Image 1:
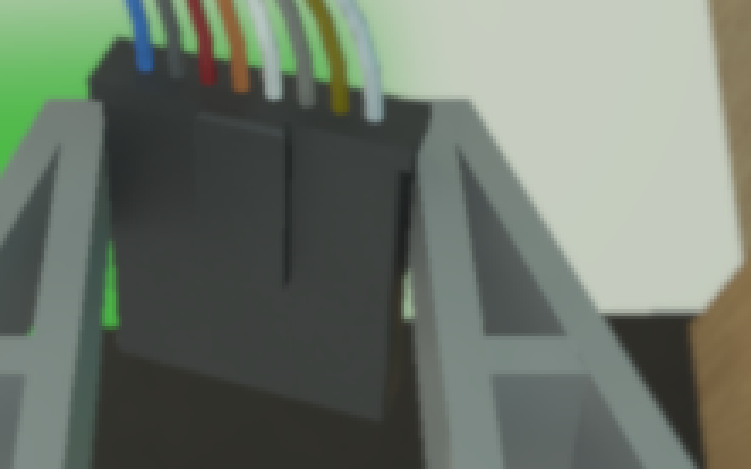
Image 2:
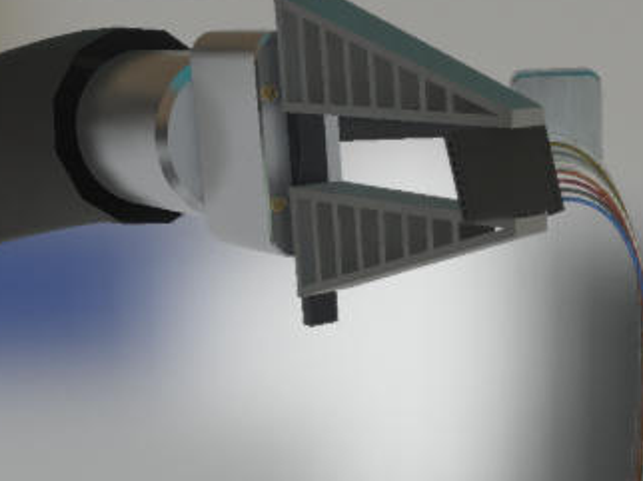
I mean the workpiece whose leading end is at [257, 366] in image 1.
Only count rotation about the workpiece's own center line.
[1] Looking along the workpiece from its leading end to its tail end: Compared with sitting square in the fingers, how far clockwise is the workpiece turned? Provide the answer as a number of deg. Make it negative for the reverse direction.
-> -19
